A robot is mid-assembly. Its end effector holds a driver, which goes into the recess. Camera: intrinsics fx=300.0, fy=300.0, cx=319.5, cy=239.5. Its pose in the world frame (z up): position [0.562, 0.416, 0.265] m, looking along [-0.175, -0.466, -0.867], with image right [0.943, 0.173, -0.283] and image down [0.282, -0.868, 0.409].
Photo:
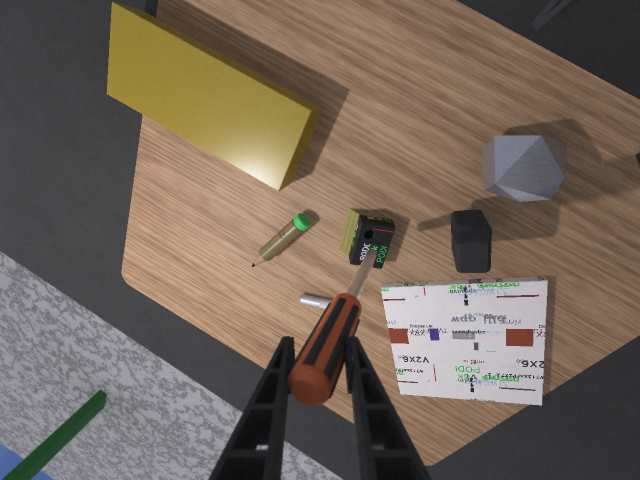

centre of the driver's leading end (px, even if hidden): (372, 253)
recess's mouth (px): (369, 235)
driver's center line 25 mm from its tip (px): (366, 264)
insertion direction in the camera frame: [0.00, -0.47, 0.88]
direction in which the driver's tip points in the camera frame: [0.32, -0.30, 0.90]
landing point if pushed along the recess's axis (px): (368, 239)
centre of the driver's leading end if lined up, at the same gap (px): (373, 248)
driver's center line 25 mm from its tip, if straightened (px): (377, 270)
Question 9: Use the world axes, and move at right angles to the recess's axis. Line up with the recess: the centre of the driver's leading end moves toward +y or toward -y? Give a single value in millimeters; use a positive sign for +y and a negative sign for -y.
4.6
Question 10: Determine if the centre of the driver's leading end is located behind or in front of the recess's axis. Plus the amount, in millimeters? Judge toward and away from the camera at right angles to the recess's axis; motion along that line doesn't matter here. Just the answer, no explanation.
4.0 mm behind
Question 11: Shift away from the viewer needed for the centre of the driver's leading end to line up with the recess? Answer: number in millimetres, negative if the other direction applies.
-4.0
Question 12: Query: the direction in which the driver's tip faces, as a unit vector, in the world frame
[0.06, -0.10, -0.99]
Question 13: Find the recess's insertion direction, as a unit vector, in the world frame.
[-0.29, 0.00, -0.96]
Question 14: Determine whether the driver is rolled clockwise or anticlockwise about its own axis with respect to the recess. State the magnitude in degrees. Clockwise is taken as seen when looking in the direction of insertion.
Hard to tell from this view: probably between 11° clockwise and 17° anticlockwise. I'd look again from closer, or from another side.
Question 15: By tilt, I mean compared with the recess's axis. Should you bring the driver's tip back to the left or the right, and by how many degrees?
The left, 15°
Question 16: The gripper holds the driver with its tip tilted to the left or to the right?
The tip is tilted to the right.
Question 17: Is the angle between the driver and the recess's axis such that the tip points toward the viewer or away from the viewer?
away
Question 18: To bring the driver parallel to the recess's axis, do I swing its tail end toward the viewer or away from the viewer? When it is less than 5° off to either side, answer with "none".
away
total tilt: 21°
